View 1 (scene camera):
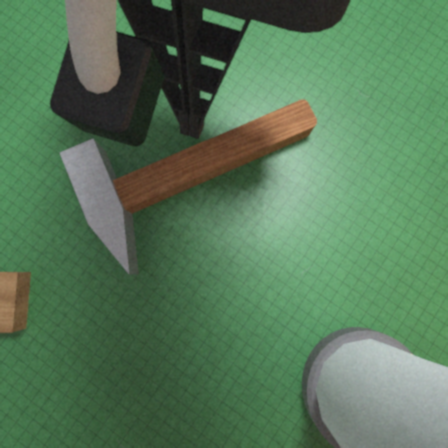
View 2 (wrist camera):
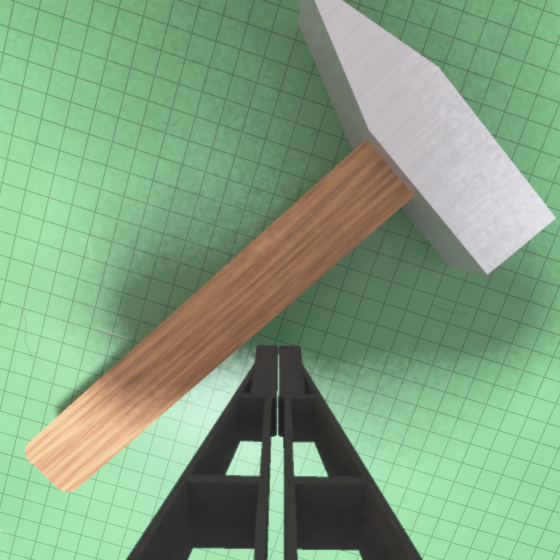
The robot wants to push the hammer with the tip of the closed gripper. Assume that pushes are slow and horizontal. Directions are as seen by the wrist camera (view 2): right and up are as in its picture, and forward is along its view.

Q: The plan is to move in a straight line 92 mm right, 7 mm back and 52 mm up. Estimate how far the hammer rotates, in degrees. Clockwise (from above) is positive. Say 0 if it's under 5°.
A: -32

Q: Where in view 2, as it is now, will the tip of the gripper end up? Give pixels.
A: [540, 219]

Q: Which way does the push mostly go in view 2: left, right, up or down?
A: right

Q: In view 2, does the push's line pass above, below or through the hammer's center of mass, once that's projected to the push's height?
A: Below it
